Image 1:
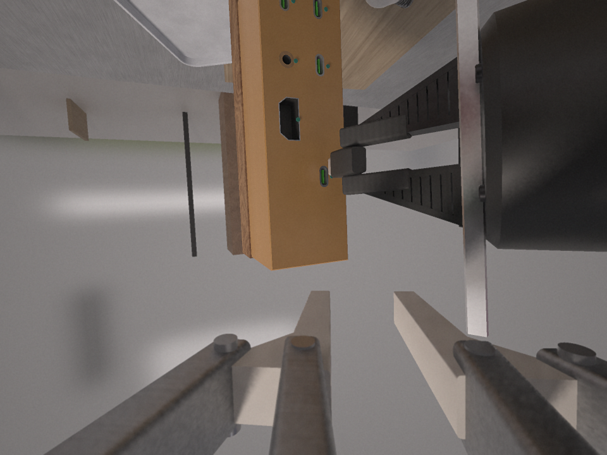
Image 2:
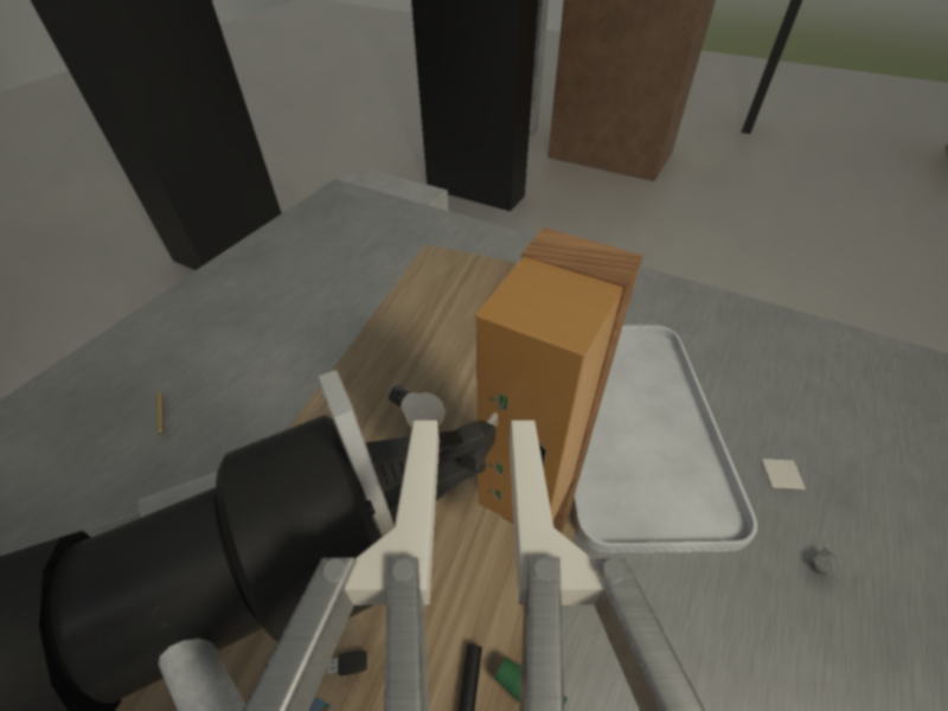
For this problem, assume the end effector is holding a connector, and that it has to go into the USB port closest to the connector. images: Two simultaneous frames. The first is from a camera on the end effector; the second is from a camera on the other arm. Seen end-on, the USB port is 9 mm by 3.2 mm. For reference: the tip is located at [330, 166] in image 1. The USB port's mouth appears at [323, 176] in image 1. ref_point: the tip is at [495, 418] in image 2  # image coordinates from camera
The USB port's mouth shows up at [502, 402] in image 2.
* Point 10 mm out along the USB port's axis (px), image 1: [334, 174]
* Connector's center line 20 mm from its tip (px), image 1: [353, 161]
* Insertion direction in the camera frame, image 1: [-0.38, -0.04, 0.92]
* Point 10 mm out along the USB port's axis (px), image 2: [491, 419]
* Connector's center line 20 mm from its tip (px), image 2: [473, 454]
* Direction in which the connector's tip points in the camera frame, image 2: [0.47, -0.63, 0.62]
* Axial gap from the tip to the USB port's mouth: 6 mm
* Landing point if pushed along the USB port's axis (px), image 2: [502, 407]
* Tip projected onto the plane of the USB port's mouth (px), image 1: [323, 168]
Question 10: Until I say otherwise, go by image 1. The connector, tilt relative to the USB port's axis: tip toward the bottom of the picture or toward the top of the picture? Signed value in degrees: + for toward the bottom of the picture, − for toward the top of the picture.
-1
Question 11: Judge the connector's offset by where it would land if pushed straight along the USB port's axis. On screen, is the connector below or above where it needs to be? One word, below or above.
above
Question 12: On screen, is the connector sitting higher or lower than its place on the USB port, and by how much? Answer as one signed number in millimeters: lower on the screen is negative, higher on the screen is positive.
+4 mm
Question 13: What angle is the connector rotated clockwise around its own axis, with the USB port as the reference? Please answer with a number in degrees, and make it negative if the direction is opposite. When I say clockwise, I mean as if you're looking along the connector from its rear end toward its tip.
0
